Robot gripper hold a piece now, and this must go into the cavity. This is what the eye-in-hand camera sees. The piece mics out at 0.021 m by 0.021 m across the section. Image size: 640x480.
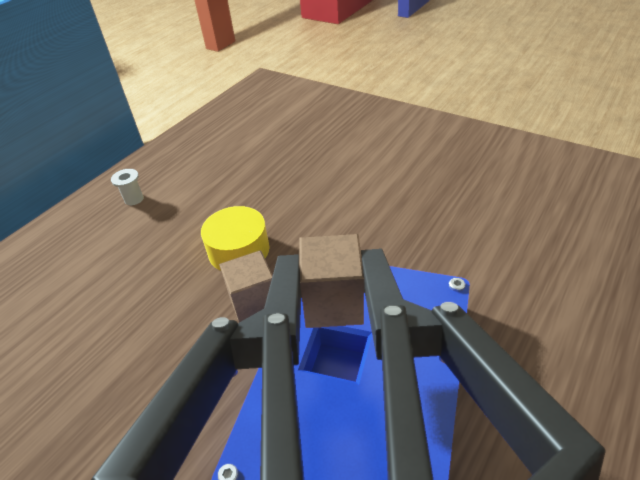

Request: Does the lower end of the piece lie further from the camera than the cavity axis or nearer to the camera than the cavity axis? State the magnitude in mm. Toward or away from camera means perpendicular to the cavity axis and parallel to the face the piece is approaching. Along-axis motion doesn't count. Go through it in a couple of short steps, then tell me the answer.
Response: Lower end at [333, 304], cavity at [336, 350]
Gap along the axis ≈ 28.9 mm
Pushed straight in, it lands at [337, 348]
Its miss has a component of 2.3 px further from the camera
Scale that way ≈ 2.05 px/mm
Offset = 2.3 / 2.05 = 1.1 mm
So: 1.1 mm further
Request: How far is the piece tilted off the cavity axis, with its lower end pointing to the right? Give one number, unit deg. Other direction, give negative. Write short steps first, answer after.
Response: Lower end at [333, 304]
20 mm back along its center line: [331, 268]
If it were straight, that would be at [329, 268]
The difference has a component of 1.3 px to the right
At about 2.88 px/mm, that's 1.3 / 2.88 = 0.5 mm
Its upper end leans asin(0.5 / 20) = 1° that way, so its lower end points to the left
So: -1
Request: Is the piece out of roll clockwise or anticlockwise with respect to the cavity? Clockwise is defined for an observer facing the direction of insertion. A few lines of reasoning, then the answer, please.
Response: Across its lower end, its midline runs from [307, 306] to [359, 303]
Matched to the cavity, that would run from [308, 299] to [358, 309]
So it's rolled about 19° anticlockwise
So: Anticlockwise
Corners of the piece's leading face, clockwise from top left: [306, 286], [356, 283], [361, 324], [307, 327]
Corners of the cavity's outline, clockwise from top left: [318, 324], [368, 334], [355, 379], [302, 367]
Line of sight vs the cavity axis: 34°
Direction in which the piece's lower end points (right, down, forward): [0.05, 0.71, 0.70]
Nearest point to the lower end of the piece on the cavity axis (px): [332, 307]
